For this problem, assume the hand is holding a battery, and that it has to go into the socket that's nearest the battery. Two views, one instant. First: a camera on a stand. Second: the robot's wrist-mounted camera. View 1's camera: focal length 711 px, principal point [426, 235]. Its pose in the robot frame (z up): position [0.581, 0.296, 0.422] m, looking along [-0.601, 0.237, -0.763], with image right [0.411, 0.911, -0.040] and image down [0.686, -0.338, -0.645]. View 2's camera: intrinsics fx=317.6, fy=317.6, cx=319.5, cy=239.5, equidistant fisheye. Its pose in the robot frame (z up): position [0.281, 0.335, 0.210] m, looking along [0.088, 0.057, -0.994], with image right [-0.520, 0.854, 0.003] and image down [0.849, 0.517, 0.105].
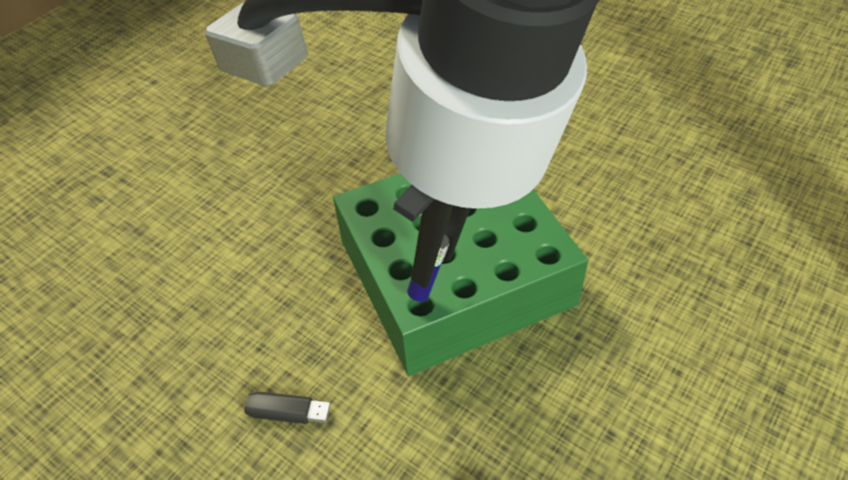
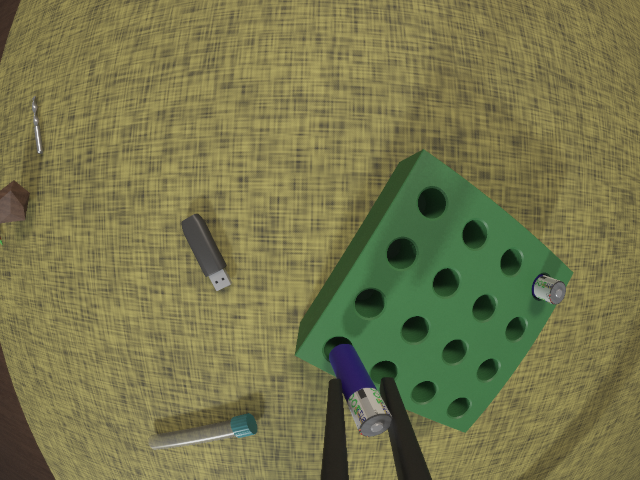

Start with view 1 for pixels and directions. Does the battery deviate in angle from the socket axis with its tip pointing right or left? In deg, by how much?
left, 16°
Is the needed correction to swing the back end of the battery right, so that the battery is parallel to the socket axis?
no
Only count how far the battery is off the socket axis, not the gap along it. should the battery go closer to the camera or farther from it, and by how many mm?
closer to the camera, 2.3 mm
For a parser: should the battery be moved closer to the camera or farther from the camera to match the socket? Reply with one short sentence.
It should be moved closer to the camera.
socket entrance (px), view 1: [420, 304]
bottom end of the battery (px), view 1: [418, 293]
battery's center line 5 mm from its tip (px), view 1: [419, 288]
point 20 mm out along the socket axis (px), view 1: [418, 286]
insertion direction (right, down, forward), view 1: [0.04, 0.64, 0.76]
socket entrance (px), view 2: [338, 350]
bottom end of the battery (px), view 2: [342, 354]
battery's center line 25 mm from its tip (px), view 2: [357, 386]
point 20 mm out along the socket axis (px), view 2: [341, 367]
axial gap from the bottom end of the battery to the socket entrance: 0.96 cm
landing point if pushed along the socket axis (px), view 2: [341, 346]
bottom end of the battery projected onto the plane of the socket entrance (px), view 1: [418, 301]
